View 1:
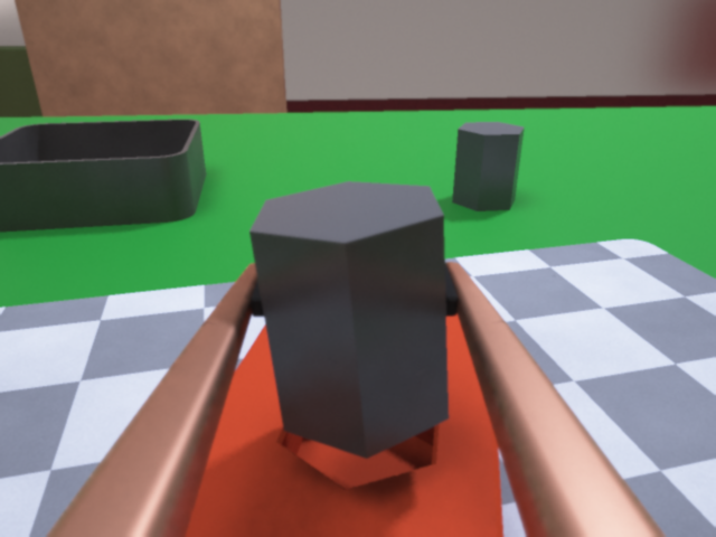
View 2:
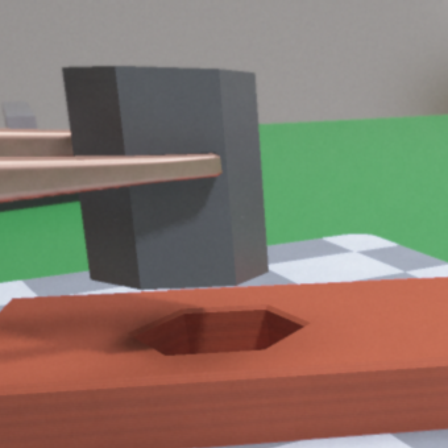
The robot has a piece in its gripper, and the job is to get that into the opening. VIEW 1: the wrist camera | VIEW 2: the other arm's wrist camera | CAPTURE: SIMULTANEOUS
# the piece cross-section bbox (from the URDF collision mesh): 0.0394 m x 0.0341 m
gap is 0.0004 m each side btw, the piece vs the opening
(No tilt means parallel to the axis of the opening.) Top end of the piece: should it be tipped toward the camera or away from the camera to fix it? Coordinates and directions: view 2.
toward

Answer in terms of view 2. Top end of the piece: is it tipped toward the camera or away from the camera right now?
away

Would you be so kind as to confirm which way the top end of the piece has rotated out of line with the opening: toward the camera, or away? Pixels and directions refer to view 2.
Away

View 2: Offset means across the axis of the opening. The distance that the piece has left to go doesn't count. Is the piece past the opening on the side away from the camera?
No

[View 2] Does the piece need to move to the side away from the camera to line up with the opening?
Yes

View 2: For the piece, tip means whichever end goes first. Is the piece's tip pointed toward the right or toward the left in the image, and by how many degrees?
Toward the left, 2°

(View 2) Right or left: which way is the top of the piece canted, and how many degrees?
Right, 2 degrees

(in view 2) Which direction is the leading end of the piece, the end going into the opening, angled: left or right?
left

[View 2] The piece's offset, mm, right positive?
-6.9 mm

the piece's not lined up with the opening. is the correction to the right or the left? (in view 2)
to the right
